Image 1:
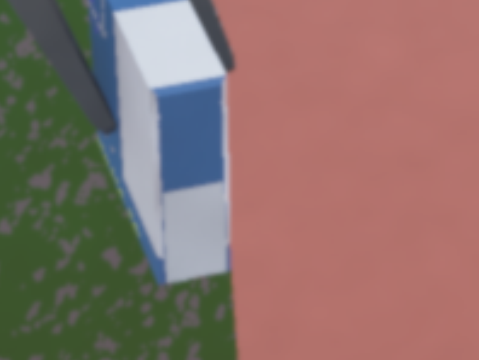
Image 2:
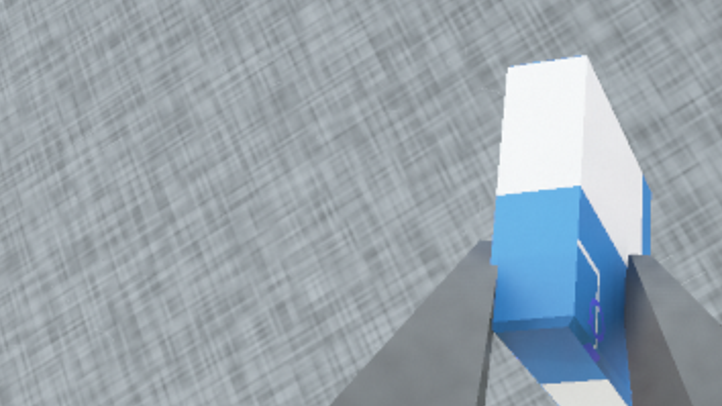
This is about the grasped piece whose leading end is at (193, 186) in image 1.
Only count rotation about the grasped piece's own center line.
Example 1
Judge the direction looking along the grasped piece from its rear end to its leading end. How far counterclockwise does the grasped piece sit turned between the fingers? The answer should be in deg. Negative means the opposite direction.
+22

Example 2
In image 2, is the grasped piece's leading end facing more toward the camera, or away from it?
Away

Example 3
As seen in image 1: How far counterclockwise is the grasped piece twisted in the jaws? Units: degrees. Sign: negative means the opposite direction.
-22
